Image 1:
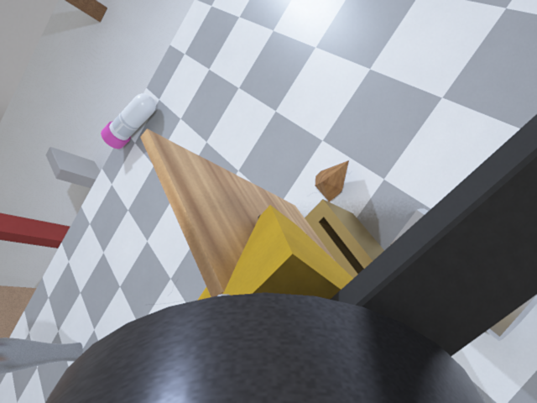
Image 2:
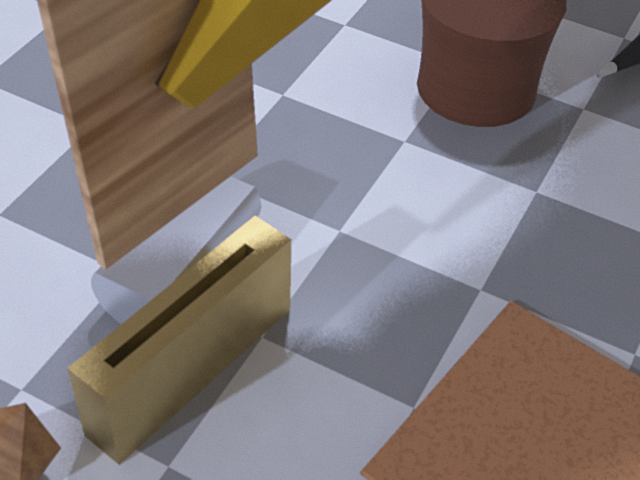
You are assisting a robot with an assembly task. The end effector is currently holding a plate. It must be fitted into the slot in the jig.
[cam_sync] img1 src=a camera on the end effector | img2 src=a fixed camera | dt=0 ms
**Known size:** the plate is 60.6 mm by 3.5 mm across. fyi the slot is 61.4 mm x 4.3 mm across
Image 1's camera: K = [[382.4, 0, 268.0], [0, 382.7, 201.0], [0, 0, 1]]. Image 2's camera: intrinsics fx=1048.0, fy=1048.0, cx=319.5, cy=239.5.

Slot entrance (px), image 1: [353, 261]
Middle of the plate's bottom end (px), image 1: [327, 256]
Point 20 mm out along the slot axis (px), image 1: [333, 255]
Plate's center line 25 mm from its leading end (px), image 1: [296, 245]
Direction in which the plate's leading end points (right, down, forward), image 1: [0.58, 0.28, 0.77]
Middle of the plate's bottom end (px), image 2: [181, 207]
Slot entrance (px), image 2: [182, 302]
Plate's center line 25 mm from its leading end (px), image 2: [172, 140]
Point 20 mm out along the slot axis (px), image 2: [178, 259]
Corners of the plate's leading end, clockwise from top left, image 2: [97, 264], [249, 151], [257, 156], [106, 270]
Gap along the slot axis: 36 mm
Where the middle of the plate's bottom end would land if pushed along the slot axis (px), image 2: [189, 287]
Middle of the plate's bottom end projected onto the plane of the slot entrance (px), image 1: [364, 266]
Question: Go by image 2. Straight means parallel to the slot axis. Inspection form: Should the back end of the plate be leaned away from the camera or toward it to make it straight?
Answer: The back end should be leaned 2.9° toward the camera.
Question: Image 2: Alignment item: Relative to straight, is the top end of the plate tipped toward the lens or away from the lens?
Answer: The top end is tipped 2.9° away from the lens.
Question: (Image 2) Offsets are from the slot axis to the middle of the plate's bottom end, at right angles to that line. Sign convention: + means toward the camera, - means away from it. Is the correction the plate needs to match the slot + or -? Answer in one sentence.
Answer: The correction is +.
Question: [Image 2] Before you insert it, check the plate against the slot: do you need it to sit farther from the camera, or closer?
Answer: Closer
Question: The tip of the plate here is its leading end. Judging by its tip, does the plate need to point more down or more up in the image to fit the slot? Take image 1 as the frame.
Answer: up
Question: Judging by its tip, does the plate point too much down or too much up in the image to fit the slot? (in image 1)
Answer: down
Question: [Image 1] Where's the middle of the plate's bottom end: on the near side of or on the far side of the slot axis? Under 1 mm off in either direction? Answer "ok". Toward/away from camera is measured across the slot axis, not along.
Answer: Near side
